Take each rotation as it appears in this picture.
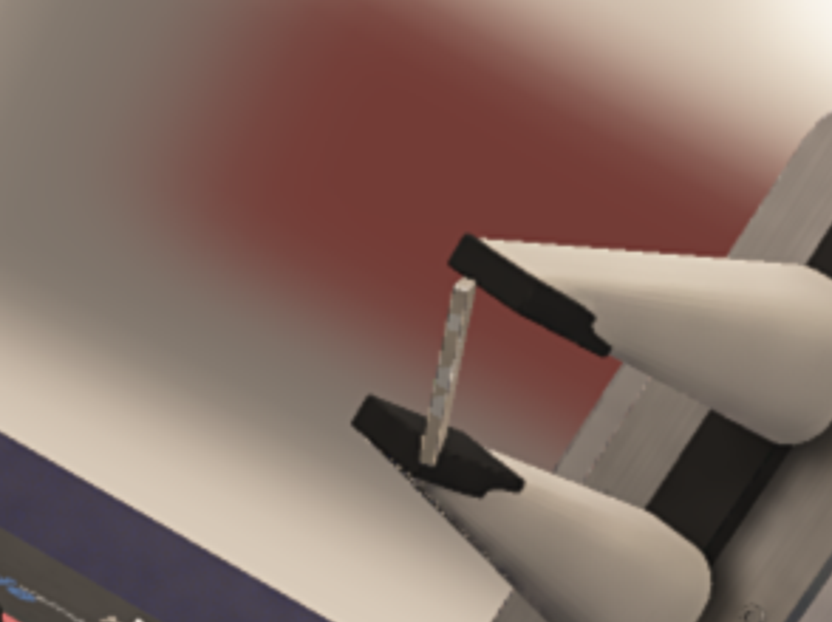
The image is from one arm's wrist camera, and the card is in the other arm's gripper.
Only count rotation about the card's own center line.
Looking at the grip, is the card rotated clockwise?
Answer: no
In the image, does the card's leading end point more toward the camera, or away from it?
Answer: toward
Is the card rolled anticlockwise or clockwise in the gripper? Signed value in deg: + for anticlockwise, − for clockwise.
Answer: +20
